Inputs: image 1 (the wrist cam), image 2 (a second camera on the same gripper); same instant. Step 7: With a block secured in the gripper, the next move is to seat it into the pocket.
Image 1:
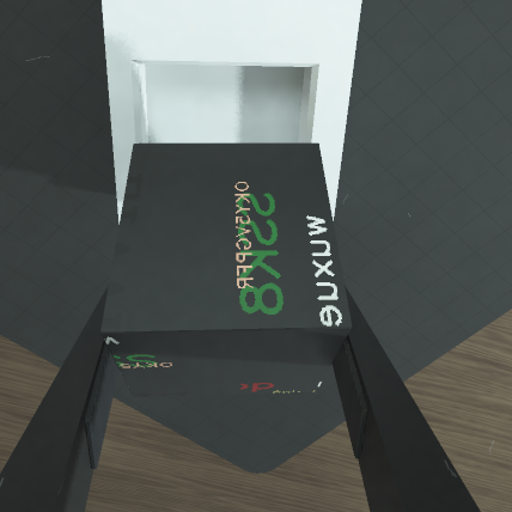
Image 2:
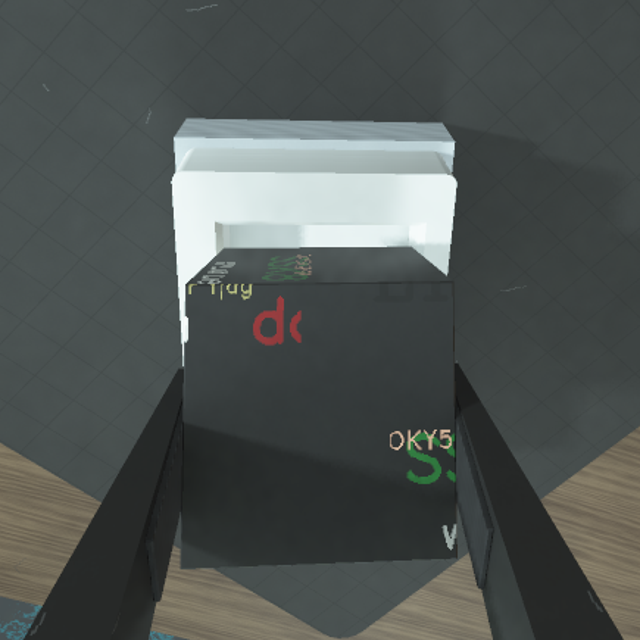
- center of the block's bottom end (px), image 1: (226,193)
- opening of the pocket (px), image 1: (224,144)
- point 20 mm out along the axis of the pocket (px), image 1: (224,175)
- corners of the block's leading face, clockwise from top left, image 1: (133,142), (318,142), (297,232), (152,234)
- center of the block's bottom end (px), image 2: (318,343)
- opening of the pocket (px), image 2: (319,311)
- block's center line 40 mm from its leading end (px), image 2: (320,401)
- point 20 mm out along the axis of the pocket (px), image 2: (320,355)
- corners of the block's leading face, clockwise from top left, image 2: (224,248), (411,246), (412,438), (221,443)
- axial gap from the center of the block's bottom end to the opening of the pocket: 21.6 mm
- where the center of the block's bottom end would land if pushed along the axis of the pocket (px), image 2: (317,296)
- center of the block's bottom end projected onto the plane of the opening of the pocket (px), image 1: (225,158)
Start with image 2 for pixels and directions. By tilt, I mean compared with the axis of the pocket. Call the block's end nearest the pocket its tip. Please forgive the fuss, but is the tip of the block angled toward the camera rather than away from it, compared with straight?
No
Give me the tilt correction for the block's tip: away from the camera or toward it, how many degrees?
Toward the camera, 22°
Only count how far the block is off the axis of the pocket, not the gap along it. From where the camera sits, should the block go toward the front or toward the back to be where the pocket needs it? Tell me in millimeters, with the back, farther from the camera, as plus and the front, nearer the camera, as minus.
+5.7 mm
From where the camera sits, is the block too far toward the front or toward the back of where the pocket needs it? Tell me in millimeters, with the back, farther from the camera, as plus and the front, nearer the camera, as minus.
-5.7 mm
